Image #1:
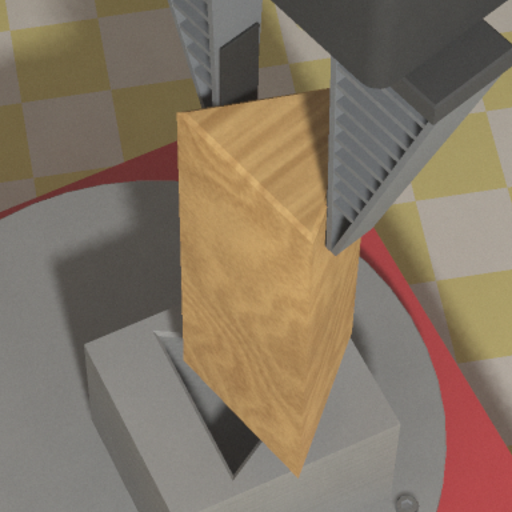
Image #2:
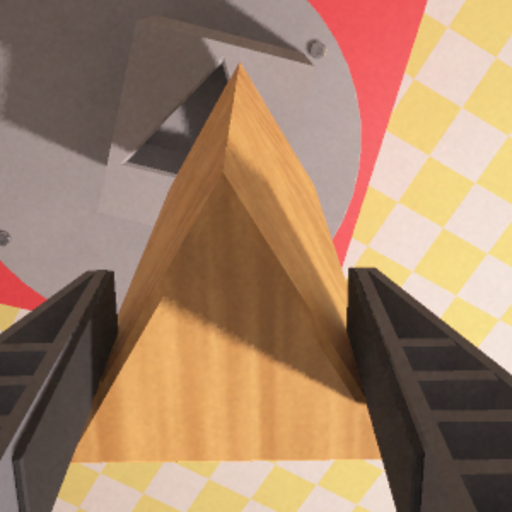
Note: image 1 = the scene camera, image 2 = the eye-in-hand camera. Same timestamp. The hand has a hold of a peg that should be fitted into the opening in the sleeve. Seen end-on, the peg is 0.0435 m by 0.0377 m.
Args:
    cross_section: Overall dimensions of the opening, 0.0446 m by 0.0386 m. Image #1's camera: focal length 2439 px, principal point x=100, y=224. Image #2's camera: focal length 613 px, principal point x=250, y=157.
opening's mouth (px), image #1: x=240, y=383
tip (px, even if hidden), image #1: x=277, y=391
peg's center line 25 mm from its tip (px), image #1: x=279, y=343
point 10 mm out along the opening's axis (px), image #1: x=240, y=365
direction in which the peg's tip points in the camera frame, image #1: [0.04, 0.52, 0.85]
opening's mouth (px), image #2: x=202, y=141
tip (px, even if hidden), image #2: x=241, y=145
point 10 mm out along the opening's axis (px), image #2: x=200, y=149
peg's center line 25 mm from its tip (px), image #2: x=240, y=168
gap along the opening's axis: 11.8 mm
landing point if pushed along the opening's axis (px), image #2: x=241, y=136
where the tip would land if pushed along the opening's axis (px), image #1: x=276, y=412
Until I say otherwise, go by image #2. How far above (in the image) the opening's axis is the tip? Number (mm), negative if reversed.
1.7
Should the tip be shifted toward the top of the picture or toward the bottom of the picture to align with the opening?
down
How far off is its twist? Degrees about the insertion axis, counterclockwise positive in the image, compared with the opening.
+15
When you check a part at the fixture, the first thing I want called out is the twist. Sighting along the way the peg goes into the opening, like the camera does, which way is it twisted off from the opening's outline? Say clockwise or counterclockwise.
counterclockwise
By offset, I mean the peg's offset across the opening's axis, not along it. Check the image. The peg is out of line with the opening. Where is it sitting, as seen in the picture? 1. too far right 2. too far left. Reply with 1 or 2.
1
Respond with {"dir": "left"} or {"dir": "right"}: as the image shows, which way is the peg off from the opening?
{"dir": "right"}
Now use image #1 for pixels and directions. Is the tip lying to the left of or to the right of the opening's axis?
right
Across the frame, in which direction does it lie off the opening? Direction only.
right
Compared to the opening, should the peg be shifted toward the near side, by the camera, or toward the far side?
Toward the far side, 8.1 mm.
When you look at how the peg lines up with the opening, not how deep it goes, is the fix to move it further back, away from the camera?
Yes
